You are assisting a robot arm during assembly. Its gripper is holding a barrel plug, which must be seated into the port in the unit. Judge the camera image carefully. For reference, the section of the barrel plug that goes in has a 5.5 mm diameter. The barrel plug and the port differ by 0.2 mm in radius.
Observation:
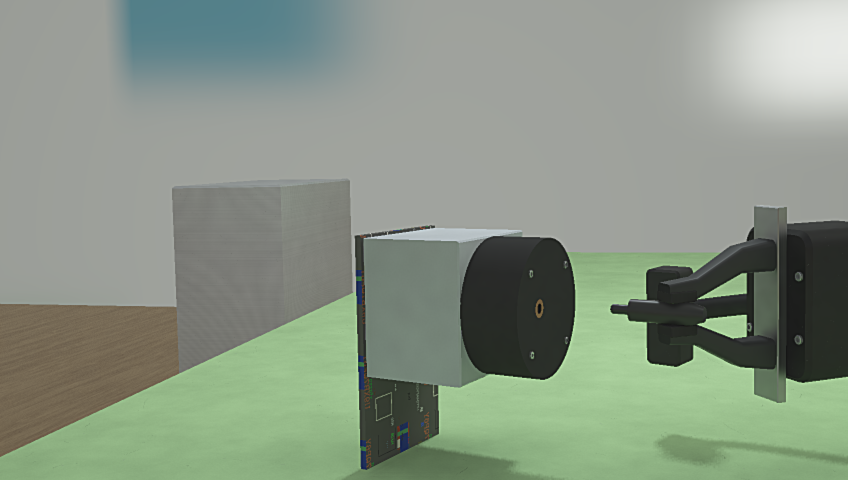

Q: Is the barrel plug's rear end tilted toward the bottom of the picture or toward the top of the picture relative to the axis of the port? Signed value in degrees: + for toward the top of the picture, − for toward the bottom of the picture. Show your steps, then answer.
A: Leading end at (611, 308)
50 mm back along its center line: (702, 314)
If it were straight, that would be at (702, 314)
The difference has a component of 0.0 px toward the top of the picture
At about 1.92 px/mm, that's 0.0 / 1.92 = 0.0 mm
Its rear end leans asin(0.0 / 50) = 0° that way
Final answer: 0
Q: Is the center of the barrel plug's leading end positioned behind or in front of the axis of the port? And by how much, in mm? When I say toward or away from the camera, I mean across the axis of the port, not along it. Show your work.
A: Leading end at (611, 308), port at (539, 308)
Gap along the axis ≈ 43.1 mm
Pushed straight in, it lands at (539, 304)
Its miss has a component of 0.2 px toward the viewer
Scale that way ≈ 0.73 px/mm
Offset = 0.2 / 0.73 = 0.3 mm
Final answer: 0.3 mm in front
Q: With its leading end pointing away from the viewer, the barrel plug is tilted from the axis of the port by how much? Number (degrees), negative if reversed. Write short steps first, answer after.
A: If it were straight, the barrel plug would be seen about 70° from end-on
It's seen about 70° from end-on
Its rear end leans 70 - 70 = 0°
Final answer: 0
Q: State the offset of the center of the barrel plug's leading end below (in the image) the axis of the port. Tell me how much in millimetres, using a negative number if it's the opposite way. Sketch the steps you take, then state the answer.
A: Leading end at (611, 308), port at (539, 308)
Gap along the axis ≈ 43.1 mm
Pushed straight in, it lands at (539, 304)
Its miss has a component of 4.6 px toward the top of the picture
Scale that way ≈ 1.75 px/mm
Offset = 4.6 / 1.75 = 2.6 mm
Final answer: -2.6
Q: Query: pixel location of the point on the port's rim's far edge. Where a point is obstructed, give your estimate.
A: (541, 308)
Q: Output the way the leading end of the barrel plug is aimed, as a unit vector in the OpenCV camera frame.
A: [-0.85, -0.02, 0.52]
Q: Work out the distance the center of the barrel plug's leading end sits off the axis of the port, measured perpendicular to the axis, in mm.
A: 2.7
